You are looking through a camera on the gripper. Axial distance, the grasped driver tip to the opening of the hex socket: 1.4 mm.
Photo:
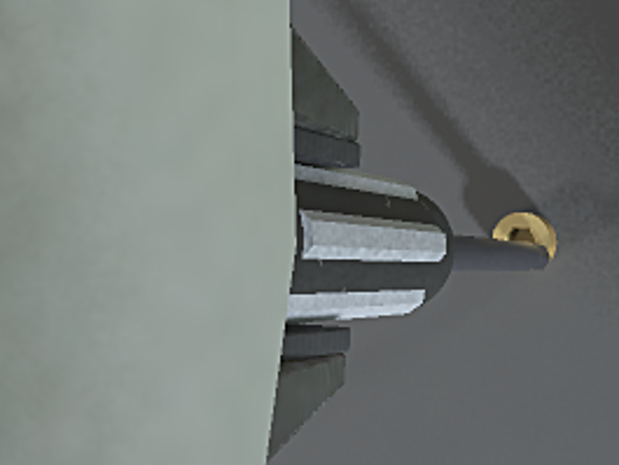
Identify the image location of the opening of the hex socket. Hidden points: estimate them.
(520, 241)
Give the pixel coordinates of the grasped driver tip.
(537, 257)
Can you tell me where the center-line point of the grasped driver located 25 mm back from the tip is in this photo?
(506, 255)
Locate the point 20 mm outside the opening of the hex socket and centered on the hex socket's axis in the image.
(495, 238)
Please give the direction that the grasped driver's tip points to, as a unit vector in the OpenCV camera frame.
[0.30, 0.01, 0.95]
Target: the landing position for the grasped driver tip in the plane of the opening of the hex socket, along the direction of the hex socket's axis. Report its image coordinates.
(538, 257)
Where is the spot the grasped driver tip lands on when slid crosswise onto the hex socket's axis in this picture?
(519, 241)
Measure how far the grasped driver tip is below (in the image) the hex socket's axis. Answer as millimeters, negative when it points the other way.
2.4
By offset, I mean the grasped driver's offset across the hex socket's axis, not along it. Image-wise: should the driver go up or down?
Up
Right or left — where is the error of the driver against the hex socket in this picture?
Right
